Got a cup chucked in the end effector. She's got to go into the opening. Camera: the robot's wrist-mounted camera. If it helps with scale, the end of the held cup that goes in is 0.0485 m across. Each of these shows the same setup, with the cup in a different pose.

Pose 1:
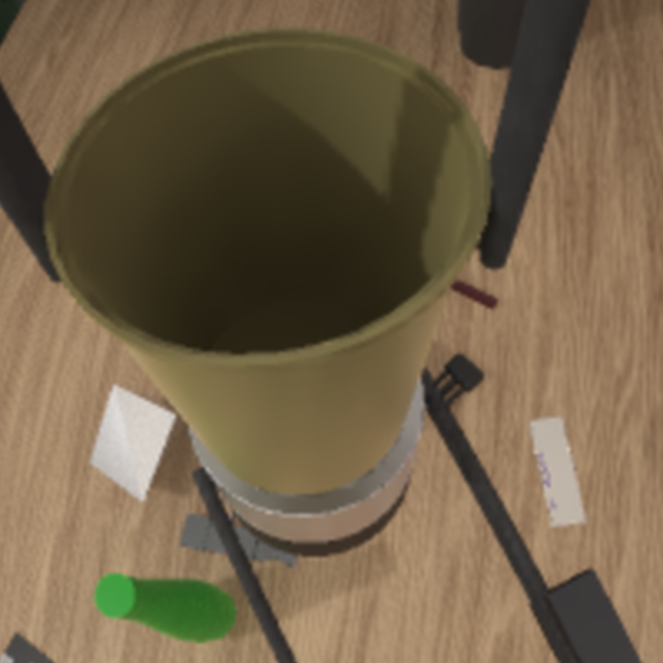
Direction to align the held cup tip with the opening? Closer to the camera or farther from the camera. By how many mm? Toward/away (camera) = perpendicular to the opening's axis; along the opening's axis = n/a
8.2 mm farther

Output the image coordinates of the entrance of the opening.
(304, 399)

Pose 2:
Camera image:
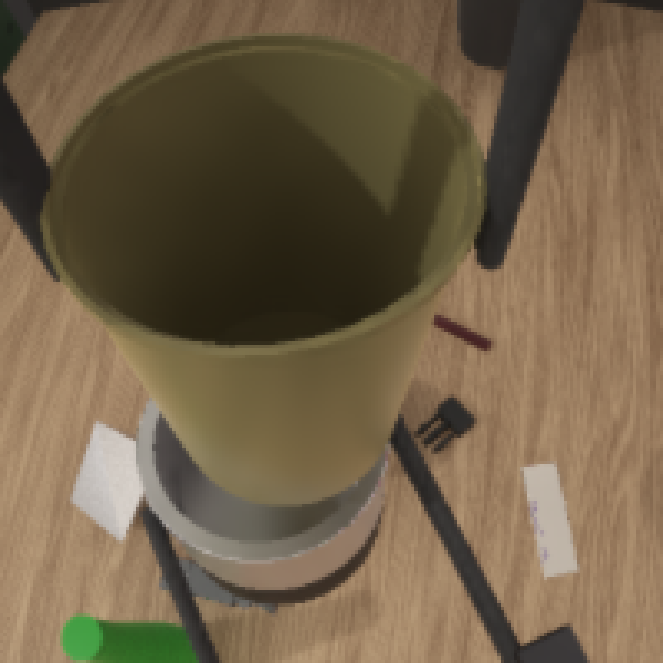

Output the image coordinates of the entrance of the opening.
(260, 436)

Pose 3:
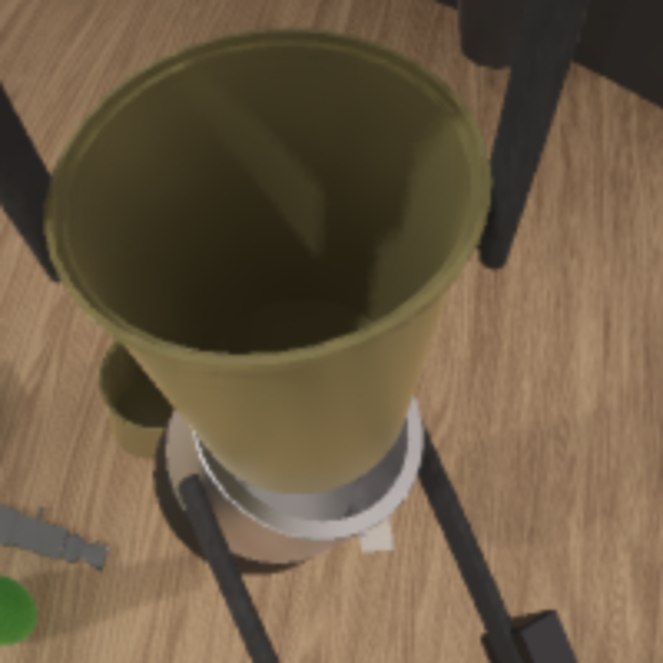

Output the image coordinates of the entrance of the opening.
(313, 417)

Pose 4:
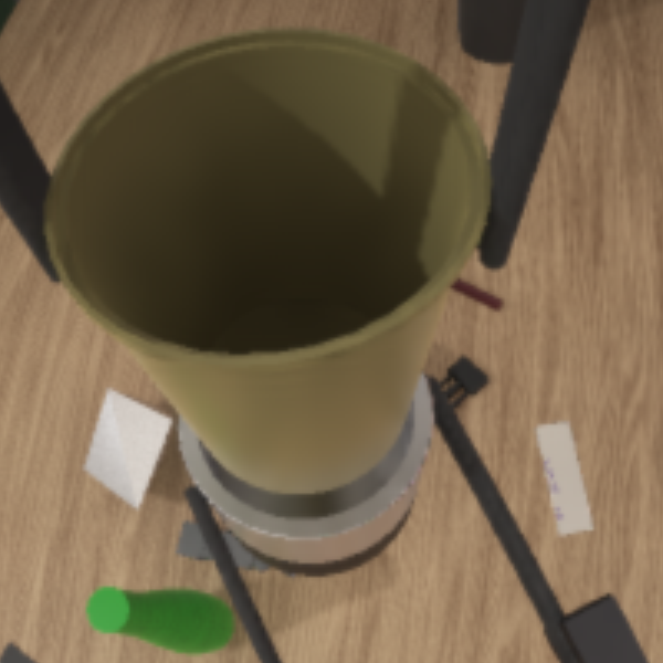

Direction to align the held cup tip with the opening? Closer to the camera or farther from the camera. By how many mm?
0.0 mm

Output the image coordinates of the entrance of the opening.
(304, 412)

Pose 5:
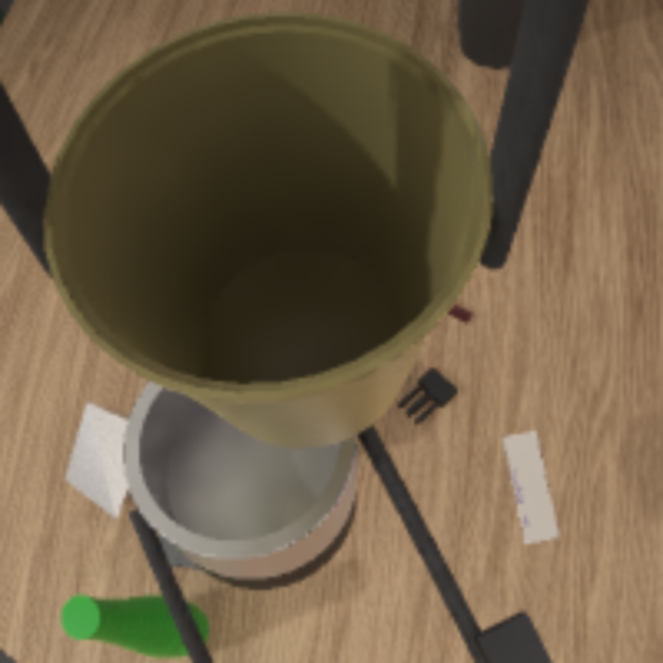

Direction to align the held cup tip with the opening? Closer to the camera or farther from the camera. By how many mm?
7.1 mm closer

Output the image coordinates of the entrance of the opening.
(237, 440)

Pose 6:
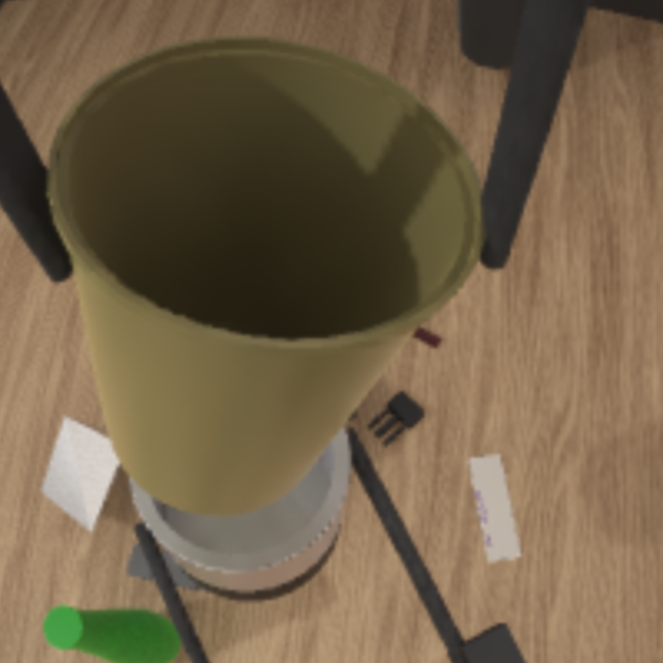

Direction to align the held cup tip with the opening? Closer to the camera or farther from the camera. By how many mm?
3.3 mm farther

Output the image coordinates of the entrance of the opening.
(238, 460)

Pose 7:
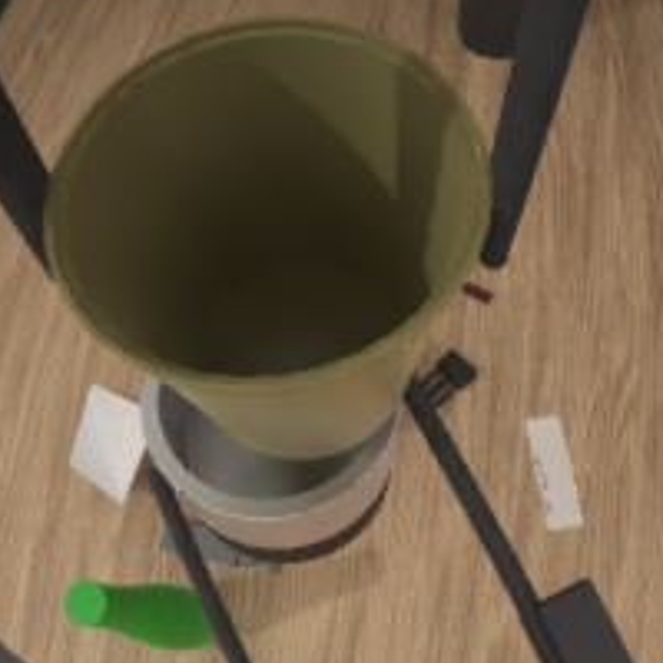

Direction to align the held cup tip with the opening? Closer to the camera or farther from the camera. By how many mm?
3.7 mm closer

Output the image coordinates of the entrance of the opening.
(267, 390)

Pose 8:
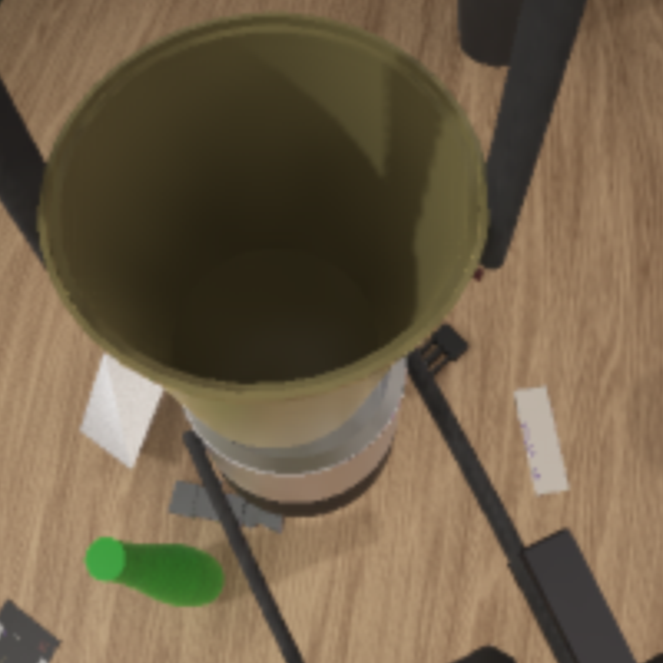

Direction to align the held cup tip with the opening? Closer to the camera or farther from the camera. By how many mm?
7.3 mm farther

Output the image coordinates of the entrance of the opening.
(291, 363)
